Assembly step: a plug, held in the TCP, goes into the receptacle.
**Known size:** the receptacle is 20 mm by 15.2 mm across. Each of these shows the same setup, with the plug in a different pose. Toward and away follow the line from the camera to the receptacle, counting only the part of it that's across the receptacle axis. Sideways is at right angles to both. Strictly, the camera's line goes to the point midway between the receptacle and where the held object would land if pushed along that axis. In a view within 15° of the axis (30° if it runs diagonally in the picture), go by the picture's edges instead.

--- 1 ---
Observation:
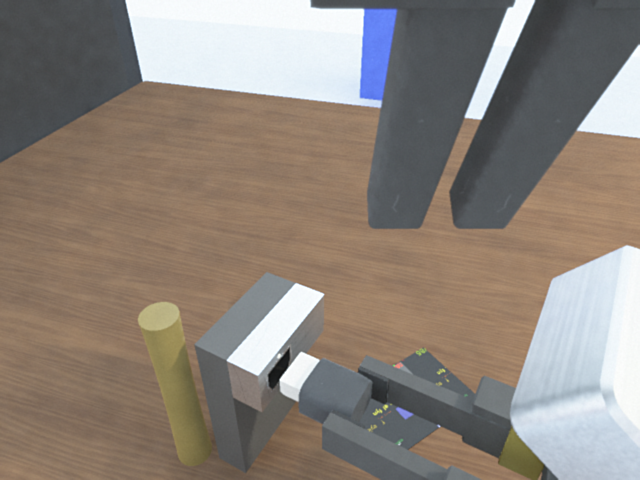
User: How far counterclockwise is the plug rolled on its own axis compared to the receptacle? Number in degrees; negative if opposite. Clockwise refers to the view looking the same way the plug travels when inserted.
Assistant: 0.0
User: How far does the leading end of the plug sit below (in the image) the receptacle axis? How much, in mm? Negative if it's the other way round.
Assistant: 0
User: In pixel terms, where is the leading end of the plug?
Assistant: (290, 375)
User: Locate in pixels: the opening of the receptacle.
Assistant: (279, 370)
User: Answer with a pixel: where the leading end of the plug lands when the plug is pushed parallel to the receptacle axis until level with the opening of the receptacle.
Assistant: (279, 370)
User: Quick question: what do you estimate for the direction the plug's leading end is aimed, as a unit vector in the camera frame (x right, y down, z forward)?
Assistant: [-0.87, -0.29, 0.39]
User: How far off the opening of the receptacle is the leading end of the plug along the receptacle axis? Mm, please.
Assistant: 7 mm

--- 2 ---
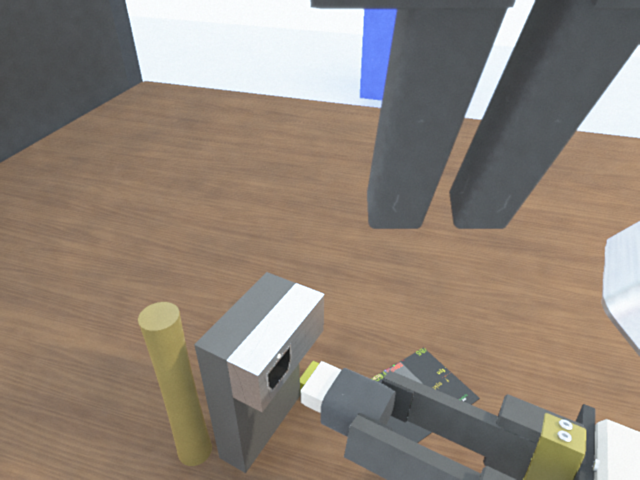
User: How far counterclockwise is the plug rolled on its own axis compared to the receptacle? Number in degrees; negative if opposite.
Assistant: 0.0
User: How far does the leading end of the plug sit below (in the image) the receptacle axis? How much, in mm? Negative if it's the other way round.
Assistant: 0
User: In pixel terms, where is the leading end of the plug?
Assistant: (311, 385)
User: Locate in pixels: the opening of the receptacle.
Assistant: (279, 370)
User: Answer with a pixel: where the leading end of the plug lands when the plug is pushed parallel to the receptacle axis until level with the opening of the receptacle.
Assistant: (279, 370)
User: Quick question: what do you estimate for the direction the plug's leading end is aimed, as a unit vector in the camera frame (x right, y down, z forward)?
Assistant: [-0.87, -0.29, 0.39]
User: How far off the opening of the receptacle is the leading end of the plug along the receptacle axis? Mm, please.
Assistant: 18 mm

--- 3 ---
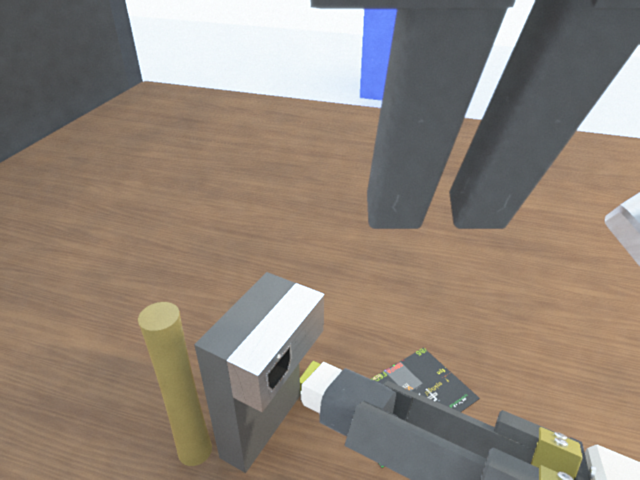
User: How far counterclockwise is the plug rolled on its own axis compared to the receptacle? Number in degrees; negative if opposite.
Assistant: -11.2
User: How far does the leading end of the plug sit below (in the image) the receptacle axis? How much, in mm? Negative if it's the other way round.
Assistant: 0
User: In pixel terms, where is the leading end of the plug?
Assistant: (312, 384)
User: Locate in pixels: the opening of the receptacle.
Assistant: (279, 370)
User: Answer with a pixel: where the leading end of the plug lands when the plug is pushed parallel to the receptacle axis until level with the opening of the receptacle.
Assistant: (279, 369)
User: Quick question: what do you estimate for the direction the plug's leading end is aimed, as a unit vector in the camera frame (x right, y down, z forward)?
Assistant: [-0.85, -0.28, 0.44]
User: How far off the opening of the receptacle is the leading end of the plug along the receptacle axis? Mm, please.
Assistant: 19 mm

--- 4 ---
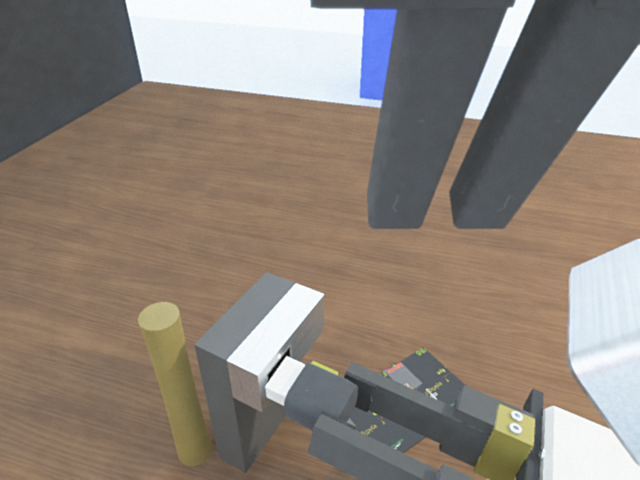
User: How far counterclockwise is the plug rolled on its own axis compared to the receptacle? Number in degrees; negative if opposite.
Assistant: 4.4
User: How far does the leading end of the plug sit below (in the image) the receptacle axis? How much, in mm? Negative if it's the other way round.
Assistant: 5
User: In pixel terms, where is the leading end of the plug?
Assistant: (277, 379)
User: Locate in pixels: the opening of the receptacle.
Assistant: (279, 370)
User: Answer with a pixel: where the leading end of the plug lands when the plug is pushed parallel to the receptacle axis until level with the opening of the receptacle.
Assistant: (274, 378)
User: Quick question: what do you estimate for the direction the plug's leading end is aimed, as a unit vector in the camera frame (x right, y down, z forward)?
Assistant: [-0.88, -0.30, 0.36]
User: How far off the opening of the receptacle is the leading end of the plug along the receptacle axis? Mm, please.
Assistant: 1 mm

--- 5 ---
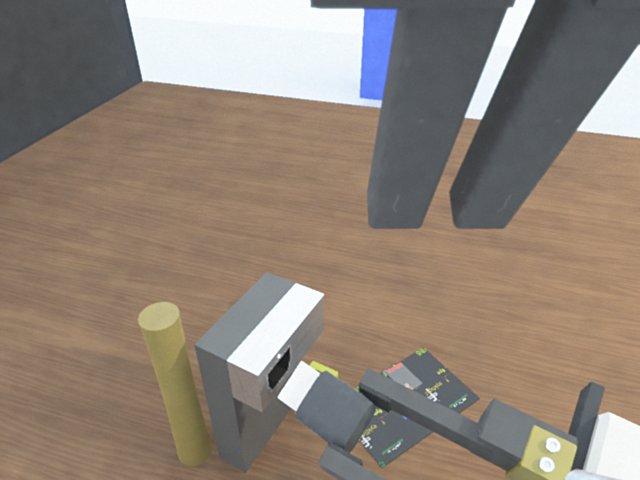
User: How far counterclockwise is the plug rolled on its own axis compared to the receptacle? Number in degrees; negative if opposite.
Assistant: 30.9
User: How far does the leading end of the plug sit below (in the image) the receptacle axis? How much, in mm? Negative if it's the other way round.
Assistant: 2
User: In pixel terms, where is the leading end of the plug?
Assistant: (294, 381)
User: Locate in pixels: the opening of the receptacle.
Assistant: (279, 370)
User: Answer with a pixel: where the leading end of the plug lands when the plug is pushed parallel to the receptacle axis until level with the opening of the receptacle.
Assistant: (273, 371)
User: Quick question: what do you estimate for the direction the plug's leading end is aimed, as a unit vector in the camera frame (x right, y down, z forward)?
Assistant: [-0.79, -0.42, 0.44]
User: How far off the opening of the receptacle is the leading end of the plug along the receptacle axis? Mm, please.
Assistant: 12 mm

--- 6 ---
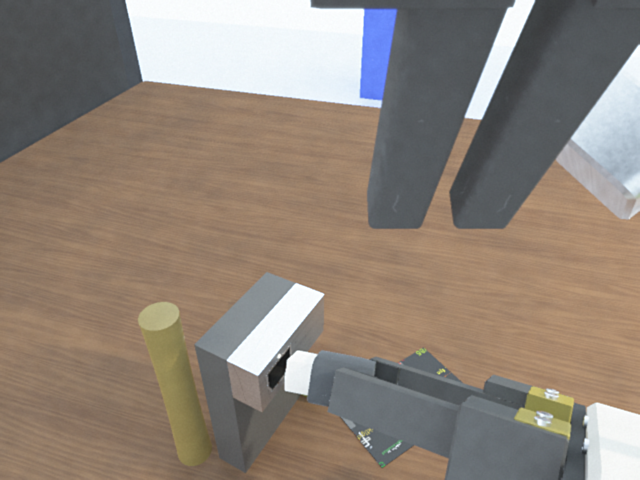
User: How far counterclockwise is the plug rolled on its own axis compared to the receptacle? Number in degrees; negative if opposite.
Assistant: -36.6
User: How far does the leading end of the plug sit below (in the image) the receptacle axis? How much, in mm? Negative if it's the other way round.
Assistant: -2
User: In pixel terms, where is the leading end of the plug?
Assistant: (290, 370)
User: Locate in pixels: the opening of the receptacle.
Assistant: (279, 370)
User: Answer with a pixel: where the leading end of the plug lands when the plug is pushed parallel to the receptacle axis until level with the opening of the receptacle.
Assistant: (271, 361)
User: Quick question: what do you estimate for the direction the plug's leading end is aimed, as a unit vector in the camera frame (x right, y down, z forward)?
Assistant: [-0.97, -0.14, 0.18]
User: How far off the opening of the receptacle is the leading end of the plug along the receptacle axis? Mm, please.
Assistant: 11 mm

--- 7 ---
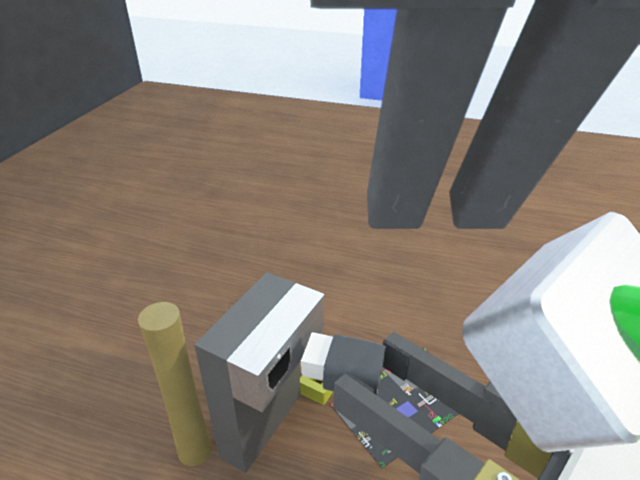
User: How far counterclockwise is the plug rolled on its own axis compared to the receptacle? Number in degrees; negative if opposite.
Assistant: -1.6
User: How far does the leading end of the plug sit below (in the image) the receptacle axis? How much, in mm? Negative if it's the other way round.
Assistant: -12
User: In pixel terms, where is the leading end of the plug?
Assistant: (306, 356)
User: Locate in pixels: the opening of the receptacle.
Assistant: (279, 370)
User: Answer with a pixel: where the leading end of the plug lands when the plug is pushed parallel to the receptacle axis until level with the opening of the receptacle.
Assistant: (293, 350)
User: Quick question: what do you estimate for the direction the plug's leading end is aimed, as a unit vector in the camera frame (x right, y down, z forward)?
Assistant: [-0.97, -0.17, 0.19]
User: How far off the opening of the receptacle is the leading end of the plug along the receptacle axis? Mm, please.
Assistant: 8 mm

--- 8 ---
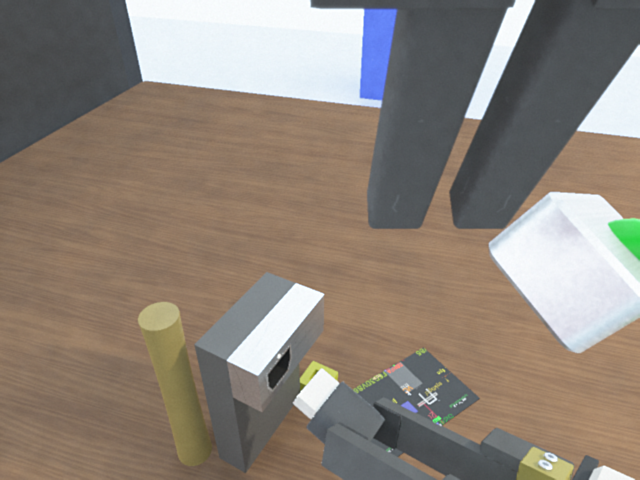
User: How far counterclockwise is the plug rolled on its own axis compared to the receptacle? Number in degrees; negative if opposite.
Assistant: 0.2
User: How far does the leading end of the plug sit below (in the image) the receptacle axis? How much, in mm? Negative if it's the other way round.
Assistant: 2
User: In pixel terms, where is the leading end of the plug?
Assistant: (305, 388)
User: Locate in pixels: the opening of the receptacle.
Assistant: (279, 370)
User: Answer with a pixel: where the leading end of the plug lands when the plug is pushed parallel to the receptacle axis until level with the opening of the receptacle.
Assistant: (279, 375)
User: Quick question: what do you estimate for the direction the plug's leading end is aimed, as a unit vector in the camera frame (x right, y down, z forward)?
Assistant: [-0.77, -0.60, 0.22]
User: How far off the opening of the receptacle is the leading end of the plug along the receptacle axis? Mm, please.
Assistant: 15 mm
